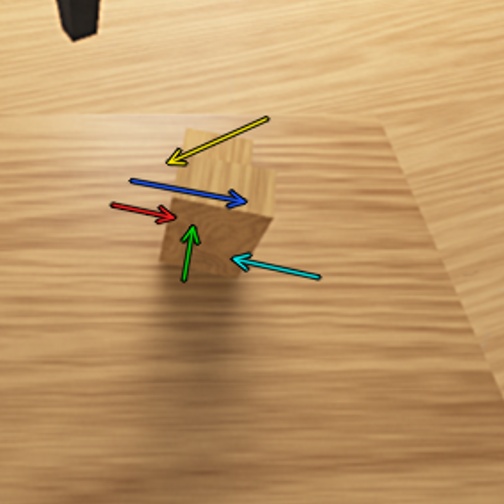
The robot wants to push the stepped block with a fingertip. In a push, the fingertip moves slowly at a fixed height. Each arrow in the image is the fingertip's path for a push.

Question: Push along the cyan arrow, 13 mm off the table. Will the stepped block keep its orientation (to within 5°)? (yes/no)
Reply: no
